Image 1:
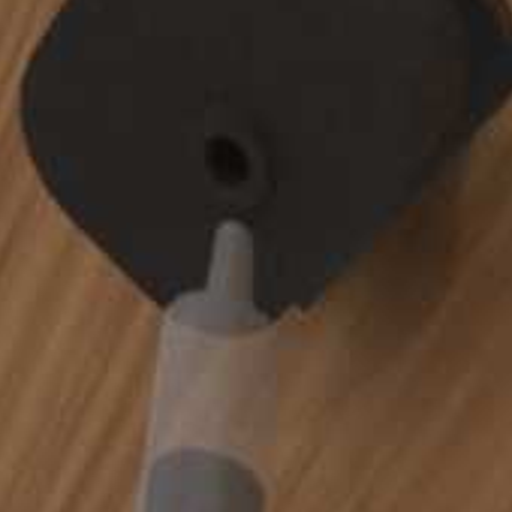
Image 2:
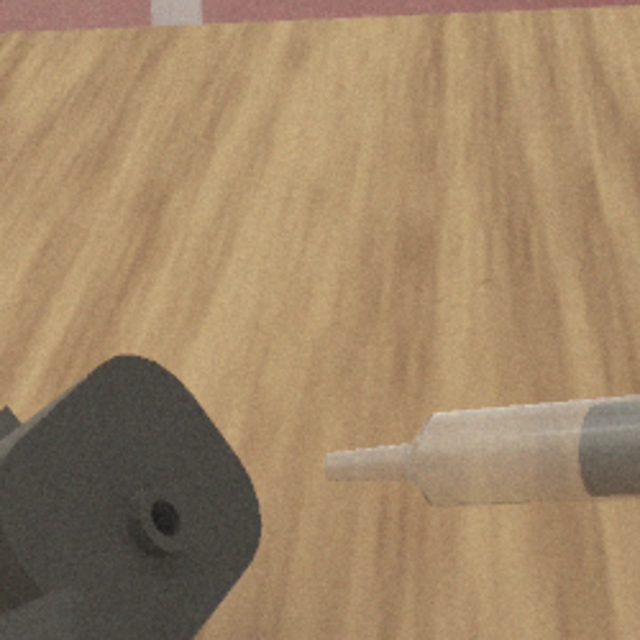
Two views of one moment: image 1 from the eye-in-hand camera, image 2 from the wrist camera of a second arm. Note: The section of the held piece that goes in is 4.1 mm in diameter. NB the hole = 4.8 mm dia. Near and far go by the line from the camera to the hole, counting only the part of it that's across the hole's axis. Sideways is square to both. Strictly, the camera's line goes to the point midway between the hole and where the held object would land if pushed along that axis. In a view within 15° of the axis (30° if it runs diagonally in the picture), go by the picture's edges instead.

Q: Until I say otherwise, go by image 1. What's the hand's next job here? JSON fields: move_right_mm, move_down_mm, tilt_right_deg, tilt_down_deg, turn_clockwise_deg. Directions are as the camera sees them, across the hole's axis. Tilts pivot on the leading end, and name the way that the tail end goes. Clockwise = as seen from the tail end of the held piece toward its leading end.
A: {"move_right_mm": -8.0, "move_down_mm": -1.2, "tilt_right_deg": -9, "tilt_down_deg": -19, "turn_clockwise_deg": 0}
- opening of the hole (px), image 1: (226, 162)
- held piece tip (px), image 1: (235, 238)
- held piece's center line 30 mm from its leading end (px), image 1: (209, 473)
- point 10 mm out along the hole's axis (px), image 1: (192, 189)
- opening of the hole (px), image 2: (166, 518)
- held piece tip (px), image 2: (330, 467)
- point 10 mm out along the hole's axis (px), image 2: (219, 487)
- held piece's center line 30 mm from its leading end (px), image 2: (578, 451)
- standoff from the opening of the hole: 20.8 mm
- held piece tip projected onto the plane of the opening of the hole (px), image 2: (213, 531)
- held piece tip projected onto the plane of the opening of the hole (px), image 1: (300, 176)
